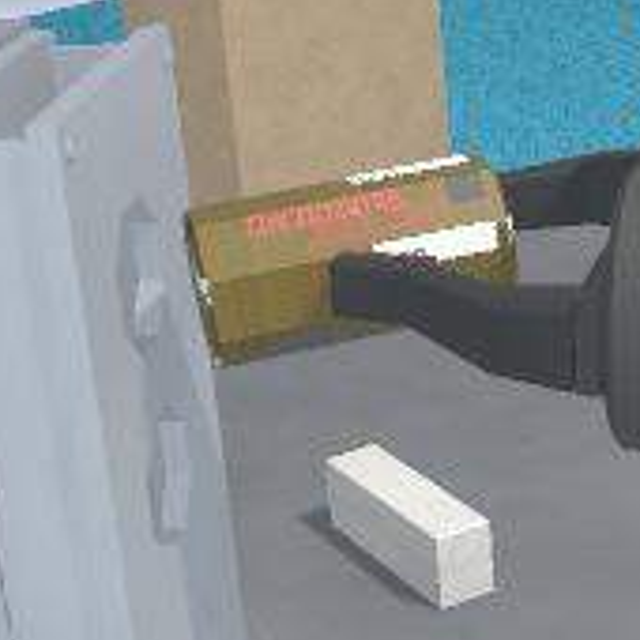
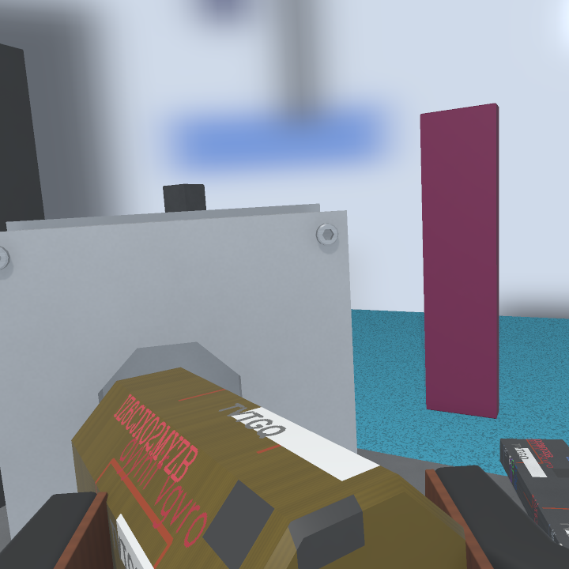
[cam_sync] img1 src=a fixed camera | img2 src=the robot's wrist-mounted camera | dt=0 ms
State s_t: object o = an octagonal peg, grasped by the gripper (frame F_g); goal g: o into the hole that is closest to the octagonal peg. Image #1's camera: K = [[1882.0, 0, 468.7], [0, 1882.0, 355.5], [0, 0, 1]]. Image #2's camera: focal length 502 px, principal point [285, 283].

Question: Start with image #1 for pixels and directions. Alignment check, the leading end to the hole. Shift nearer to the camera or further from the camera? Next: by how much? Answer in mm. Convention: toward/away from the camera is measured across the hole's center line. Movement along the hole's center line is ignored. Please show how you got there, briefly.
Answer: Image #1: leading end at [198, 290], hole at [141, 276]
Image #2: leading end at [156, 447], hole at [173, 412]
Let g be the gap along the axis, d the offset away from image #1's camera, and s the offset downward in image #1
s ≈ 3.2 mm
In image #1 it looks 12.2 mm out along the axis: 0.96 g + 0.29 d = 12.2
In image #2 it looks -3.3 mm across the axis (right is positive): 0.98 d - 0.21 s = -3.3
Solving: g = 13.5 mm, d = -2.7 mm
=> further, 2.7 mm
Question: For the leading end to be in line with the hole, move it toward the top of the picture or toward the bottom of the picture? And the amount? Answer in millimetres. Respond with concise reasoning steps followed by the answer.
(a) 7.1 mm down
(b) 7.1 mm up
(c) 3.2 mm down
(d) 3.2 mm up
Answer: Leading end at [198, 290], hole at [141, 276]
Gap along the axis ≈ 13.6 mm
Pushed straight in, it lands at [137, 291]
Its miss has a component of 14.8 px toward the bottom of the picture
Scale that way ≈ 4.56 px/mm
Offset = 14.8 / 4.56 = 3.2 mm
=> d
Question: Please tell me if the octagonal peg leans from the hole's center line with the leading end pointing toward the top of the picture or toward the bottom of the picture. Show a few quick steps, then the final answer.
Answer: Leading end at [198, 290]
50 mm back along its center line: [419, 244]
If it were straight, that would be at [425, 284]
The difference has a component of 40.7 px toward the top of the picture
At about 4.58 px/mm, that's 40.7 / 4.58 = 8.9 mm
Its rear end leans asin(8.9 / 50) = 10° that way, so its leading end points toward the bottom of the picture
=> down
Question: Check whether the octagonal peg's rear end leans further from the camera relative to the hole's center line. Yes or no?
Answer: yes
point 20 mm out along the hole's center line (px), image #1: [229, 274]
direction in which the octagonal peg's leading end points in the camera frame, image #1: [-0.96, 0.21, -0.19]
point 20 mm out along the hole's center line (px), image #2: [171, 449]
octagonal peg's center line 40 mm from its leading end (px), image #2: [240, 532]
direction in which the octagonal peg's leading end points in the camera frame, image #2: [-0.53, -0.03, 0.85]
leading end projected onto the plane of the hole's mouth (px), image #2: [159, 422]
